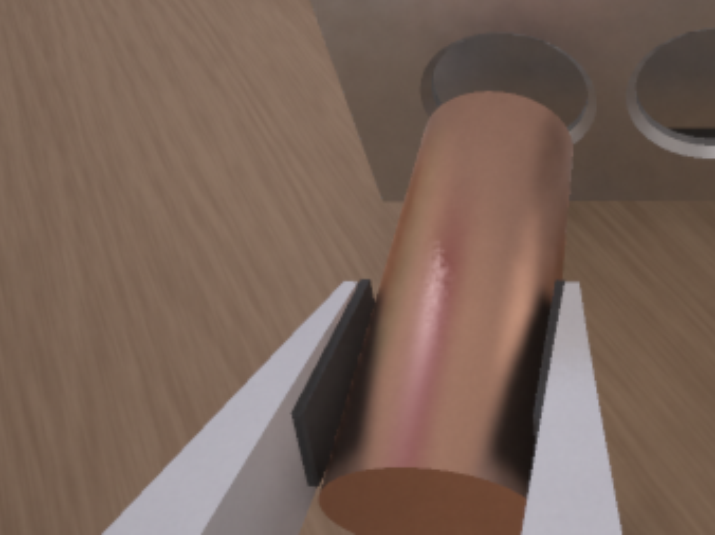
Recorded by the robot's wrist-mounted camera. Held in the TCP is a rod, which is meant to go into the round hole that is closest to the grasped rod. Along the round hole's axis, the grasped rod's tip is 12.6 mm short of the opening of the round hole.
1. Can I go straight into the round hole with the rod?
Yes. It's lined up and straight, so slide it straight in.
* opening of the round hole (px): (508,100)
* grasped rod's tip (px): (498,145)
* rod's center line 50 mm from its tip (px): (453,394)
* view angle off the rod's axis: 48°
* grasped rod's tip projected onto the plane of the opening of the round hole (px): (506,101)
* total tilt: 0°
